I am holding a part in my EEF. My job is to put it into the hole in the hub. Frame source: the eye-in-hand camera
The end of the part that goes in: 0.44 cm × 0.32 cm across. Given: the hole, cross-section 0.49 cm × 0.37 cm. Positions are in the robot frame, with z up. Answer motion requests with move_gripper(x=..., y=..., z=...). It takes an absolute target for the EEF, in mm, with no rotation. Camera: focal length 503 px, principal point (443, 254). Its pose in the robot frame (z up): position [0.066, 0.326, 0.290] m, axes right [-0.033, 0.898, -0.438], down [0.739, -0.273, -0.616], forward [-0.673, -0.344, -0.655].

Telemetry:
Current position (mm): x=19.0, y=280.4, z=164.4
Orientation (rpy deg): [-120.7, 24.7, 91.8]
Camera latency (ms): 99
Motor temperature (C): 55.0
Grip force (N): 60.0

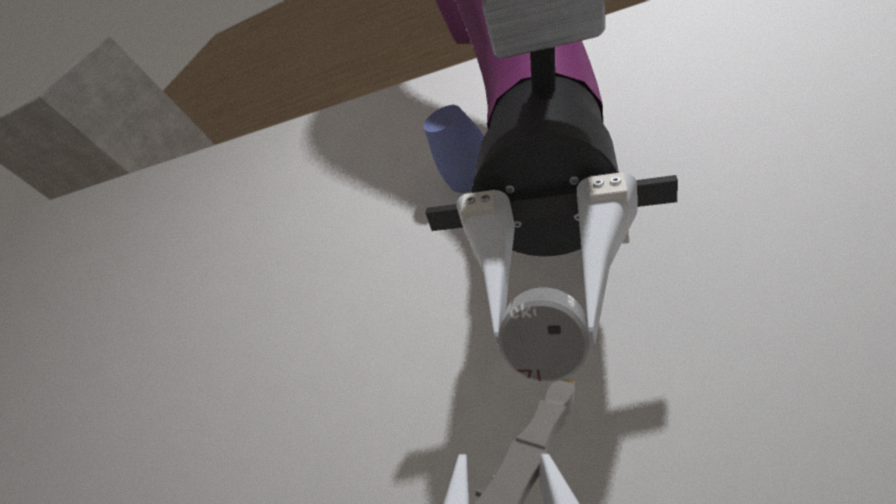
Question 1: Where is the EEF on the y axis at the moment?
280.4
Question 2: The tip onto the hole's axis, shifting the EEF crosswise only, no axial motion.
move_gripper(x=15.0, y=276.0, z=170.8)
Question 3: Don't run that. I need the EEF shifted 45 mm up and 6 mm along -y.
move_gripper(x=19.0, y=274.4, z=209.4)
